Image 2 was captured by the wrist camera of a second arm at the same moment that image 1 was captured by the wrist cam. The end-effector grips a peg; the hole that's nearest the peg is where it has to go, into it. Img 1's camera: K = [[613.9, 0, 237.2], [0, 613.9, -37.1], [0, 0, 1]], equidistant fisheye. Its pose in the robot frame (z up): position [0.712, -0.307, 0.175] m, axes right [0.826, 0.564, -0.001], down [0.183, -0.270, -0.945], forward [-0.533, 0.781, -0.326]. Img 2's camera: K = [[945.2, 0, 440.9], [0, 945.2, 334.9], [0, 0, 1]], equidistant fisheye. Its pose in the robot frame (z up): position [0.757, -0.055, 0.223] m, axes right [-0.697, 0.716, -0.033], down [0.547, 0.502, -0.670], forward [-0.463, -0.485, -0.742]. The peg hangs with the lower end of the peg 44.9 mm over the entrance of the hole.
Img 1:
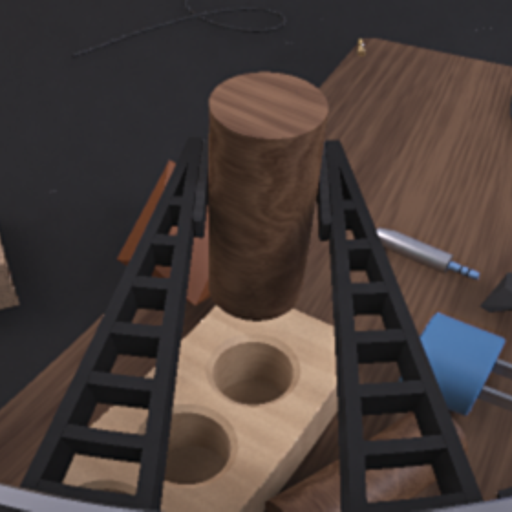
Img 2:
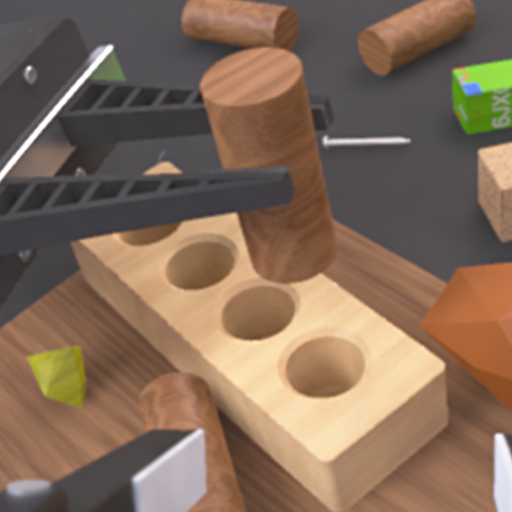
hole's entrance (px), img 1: (253, 369)
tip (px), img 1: (255, 284)
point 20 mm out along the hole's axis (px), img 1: (254, 332)
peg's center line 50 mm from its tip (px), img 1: (266, 131)
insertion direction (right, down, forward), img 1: [0.00, 0.95, 0.33]
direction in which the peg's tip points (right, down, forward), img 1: [-0.03, 0.93, 0.36]
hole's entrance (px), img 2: (324, 362)
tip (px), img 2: (293, 251)
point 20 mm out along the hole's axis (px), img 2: (315, 317)
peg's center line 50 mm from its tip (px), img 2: (256, 100)
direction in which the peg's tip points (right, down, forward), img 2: [0.07, 0.65, 0.76]
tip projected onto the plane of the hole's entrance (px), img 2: (315, 360)
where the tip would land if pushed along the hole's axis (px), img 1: (252, 376)
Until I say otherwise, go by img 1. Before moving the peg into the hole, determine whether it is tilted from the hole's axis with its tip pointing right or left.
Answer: left
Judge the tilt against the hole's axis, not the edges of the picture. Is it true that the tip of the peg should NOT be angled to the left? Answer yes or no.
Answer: yes
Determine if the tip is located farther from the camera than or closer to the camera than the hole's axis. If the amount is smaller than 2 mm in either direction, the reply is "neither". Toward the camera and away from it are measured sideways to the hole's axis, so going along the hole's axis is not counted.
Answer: closer
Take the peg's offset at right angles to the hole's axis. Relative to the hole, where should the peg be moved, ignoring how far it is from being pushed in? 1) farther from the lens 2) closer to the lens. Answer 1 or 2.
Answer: 1
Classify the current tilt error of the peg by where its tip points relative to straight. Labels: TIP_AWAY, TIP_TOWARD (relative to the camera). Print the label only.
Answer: TIP_AWAY
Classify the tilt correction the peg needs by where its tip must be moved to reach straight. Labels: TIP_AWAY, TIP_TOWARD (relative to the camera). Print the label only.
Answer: TIP_TOWARD
